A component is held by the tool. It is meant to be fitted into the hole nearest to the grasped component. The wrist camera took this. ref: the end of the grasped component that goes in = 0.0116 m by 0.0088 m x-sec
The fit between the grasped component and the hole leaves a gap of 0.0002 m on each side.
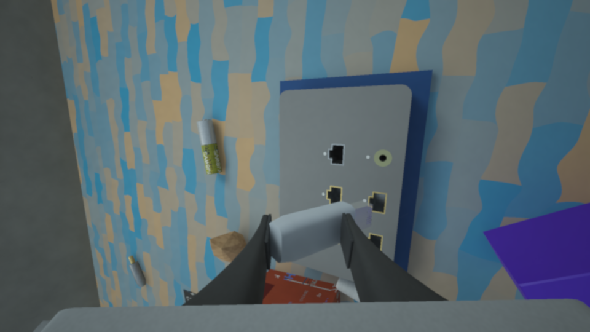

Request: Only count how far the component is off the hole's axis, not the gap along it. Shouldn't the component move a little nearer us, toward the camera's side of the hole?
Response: No
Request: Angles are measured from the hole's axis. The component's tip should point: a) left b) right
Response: a
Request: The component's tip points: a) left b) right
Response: b
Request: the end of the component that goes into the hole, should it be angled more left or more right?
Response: left
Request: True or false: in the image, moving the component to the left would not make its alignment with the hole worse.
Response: False
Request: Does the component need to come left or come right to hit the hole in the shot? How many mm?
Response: Right, 3.9 mm
